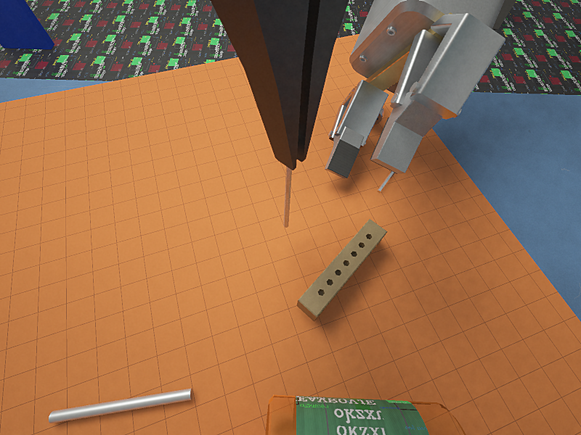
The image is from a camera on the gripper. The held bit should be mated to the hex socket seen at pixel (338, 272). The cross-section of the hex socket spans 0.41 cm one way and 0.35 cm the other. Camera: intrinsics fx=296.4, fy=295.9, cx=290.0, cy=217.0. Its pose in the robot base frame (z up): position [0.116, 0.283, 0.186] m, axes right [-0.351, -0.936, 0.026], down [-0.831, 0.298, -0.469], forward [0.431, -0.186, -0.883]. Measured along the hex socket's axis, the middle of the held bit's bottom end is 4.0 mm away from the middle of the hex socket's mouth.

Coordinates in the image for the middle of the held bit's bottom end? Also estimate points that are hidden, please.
[285, 226]
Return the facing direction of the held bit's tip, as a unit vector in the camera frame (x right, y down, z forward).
[-0.05, 0.73, 0.68]
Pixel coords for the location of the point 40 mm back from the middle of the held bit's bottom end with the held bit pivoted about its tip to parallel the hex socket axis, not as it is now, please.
[286, 191]
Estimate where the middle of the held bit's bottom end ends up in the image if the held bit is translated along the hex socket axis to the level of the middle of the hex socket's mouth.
[285, 228]
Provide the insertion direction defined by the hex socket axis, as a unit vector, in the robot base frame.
[0.00, 0.00, -1.00]
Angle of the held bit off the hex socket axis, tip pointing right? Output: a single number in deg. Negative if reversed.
3
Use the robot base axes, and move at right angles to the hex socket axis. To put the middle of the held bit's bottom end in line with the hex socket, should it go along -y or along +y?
-y
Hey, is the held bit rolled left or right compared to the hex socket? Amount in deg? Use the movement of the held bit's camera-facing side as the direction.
Unclear from this view: somewhere between 10° left and 35° right. A closer look or another angle would help.
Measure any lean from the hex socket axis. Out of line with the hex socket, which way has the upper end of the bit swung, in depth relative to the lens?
Away from the lens
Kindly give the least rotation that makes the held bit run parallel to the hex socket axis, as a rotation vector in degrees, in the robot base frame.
[-8, -17, 0]
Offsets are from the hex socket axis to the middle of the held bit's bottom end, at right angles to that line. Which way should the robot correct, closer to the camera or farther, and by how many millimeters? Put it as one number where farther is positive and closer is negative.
-19.9 mm
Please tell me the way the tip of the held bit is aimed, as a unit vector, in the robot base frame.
[-0.30, 0.14, -0.94]
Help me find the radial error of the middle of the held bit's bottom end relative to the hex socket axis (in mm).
42.3 mm
